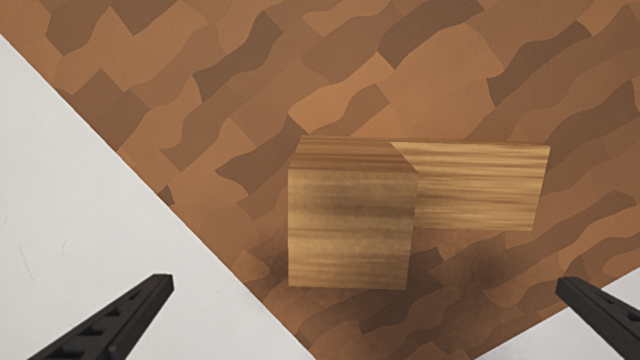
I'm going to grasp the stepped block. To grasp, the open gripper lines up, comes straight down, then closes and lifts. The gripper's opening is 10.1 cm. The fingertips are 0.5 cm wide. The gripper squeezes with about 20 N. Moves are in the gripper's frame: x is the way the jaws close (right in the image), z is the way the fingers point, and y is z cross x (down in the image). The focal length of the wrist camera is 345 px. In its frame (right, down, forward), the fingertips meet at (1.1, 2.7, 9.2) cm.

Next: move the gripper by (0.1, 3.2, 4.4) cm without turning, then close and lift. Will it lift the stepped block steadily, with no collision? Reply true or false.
false
